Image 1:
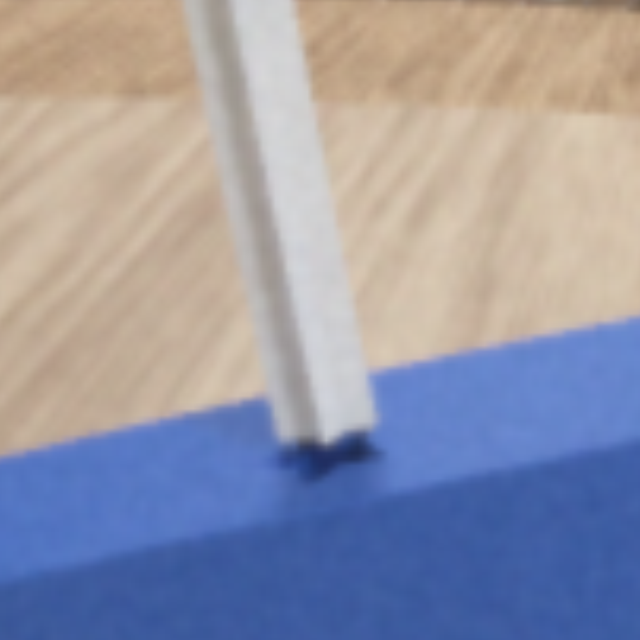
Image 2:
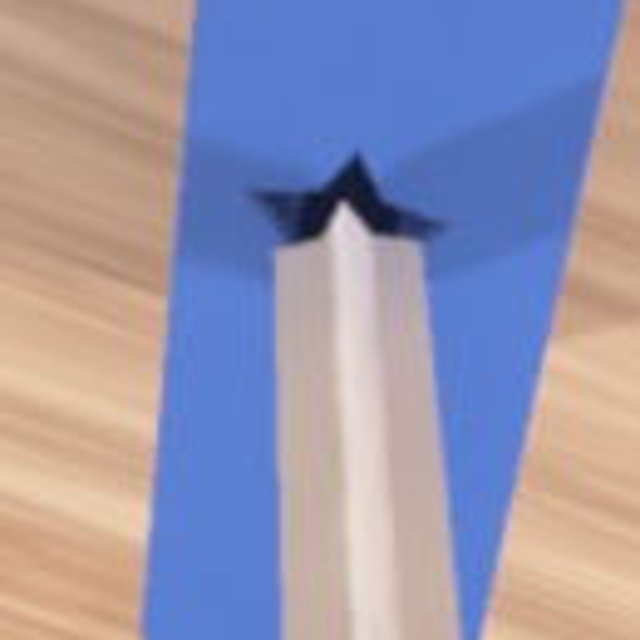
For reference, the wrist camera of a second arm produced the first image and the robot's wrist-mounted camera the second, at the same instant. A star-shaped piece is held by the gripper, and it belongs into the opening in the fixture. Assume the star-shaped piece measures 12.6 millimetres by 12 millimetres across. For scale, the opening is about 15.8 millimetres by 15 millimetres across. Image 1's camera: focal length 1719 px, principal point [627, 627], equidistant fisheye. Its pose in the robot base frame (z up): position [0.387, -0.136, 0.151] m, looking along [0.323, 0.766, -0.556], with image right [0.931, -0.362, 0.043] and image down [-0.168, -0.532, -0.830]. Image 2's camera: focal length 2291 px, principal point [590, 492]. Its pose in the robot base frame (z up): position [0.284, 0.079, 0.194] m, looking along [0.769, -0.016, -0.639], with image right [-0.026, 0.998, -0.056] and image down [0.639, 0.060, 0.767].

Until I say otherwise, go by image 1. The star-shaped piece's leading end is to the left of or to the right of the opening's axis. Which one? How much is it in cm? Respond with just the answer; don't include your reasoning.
Right, 0.12 cm
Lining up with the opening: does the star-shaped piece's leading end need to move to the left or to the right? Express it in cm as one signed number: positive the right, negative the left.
-0.12
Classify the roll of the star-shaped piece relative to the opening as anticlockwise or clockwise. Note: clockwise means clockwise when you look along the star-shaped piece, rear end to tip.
Anticlockwise
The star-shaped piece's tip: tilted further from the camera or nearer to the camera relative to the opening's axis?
Nearer
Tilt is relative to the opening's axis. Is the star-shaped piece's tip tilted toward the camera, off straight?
Yes.
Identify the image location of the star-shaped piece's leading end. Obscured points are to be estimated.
[329, 428]
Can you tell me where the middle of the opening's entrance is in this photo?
[324, 448]
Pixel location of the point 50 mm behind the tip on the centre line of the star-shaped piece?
[247, 36]
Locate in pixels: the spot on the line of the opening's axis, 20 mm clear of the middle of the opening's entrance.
[291, 305]
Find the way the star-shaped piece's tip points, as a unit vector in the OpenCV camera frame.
[0.14, 0.88, 0.46]
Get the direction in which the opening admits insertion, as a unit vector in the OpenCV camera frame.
[0.12, 0.81, 0.58]
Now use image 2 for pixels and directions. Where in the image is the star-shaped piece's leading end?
[349, 263]
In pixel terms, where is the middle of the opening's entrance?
[345, 235]
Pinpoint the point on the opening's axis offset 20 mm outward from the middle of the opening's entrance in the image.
[318, 376]
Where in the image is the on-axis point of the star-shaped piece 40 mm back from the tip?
[369, 587]
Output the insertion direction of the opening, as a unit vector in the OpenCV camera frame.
[0.03, -0.66, 0.75]
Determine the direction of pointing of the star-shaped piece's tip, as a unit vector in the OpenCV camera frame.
[-0.11, -0.68, 0.73]
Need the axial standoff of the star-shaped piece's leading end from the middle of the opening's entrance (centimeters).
0.23 cm
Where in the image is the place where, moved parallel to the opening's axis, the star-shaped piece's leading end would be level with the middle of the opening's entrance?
[352, 247]
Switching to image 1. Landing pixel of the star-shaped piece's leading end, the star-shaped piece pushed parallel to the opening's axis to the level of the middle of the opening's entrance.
[333, 443]
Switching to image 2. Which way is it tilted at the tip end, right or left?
left
